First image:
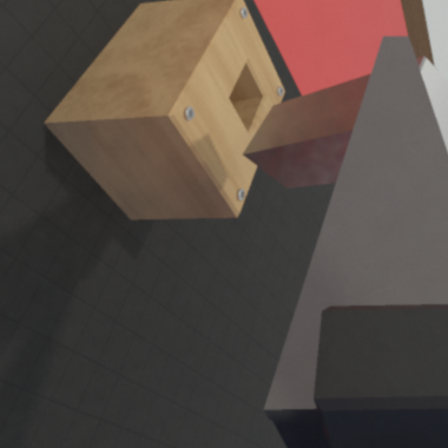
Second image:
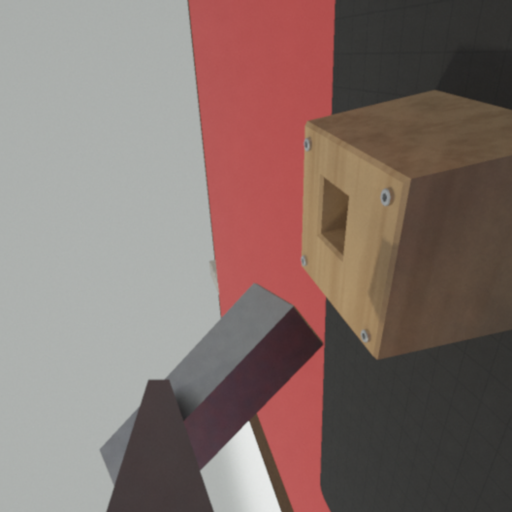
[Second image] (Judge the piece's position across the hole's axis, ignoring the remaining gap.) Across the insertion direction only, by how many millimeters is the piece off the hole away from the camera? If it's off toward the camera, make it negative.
-22.4 mm
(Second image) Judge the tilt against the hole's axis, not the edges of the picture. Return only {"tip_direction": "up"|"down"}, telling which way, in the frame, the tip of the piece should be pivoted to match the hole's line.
{"tip_direction": "down"}
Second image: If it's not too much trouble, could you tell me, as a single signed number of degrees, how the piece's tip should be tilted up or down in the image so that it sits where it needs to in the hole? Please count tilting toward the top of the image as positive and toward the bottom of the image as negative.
-35°
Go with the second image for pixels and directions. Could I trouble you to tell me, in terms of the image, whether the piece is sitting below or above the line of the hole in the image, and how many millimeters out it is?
Below, 24.0 mm
